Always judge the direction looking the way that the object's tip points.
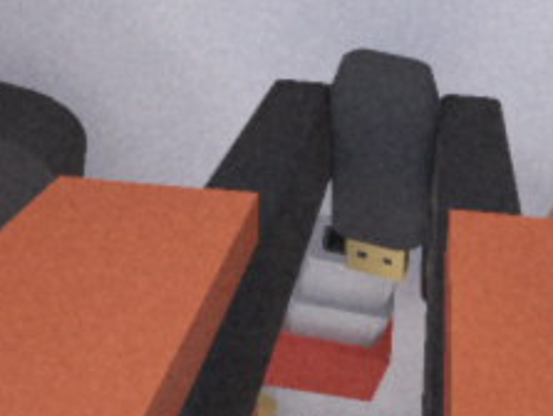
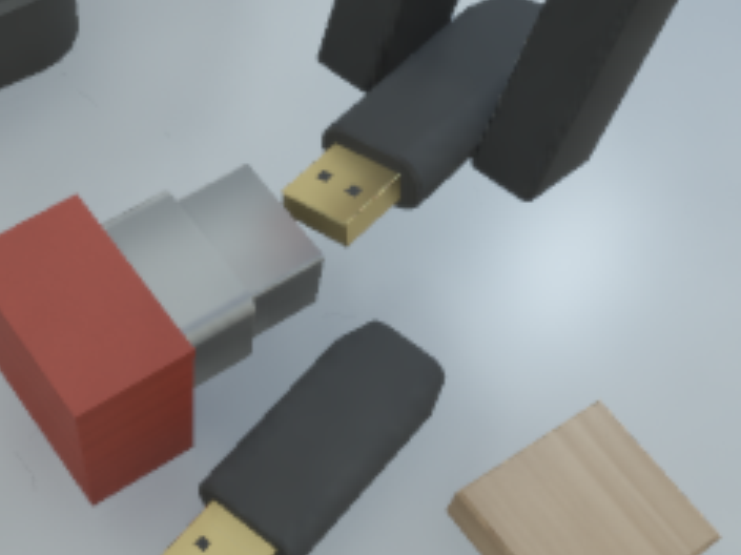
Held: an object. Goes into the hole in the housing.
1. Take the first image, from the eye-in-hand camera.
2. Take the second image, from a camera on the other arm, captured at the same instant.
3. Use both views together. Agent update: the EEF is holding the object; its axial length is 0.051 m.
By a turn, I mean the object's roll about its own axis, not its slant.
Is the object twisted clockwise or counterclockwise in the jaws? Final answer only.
clockwise

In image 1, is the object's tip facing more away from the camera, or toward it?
away

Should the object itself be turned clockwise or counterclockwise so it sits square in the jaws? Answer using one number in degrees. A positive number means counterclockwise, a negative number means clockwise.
12
